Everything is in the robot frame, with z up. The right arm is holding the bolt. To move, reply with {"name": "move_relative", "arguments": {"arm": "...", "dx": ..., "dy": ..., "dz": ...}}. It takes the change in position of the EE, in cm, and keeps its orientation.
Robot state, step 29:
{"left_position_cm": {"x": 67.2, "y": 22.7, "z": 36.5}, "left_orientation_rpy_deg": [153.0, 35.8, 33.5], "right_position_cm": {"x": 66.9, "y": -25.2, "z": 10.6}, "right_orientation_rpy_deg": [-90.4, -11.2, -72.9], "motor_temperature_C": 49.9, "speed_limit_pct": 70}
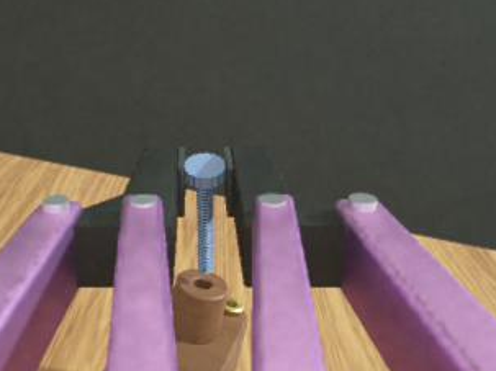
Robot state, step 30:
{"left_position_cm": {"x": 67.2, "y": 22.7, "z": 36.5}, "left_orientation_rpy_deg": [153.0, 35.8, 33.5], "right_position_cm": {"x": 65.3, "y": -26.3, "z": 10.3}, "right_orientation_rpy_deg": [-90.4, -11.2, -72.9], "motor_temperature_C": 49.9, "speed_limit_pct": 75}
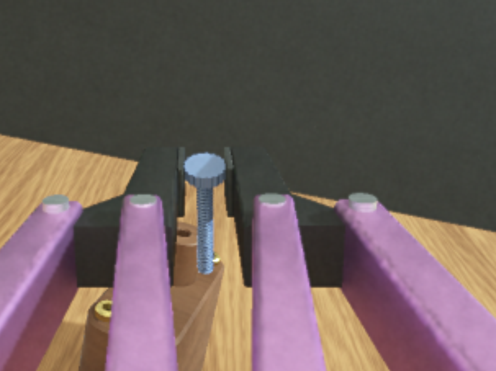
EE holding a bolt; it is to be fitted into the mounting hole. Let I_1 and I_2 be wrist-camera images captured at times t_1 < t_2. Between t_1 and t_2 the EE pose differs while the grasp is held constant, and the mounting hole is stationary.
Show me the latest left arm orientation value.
[153.0, 35.8, 33.5]

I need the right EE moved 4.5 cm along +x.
{"name": "move_relative", "arguments": {"arm": "right", "dx": 4.5, "dy": 0.0, "dz": 0.0}}
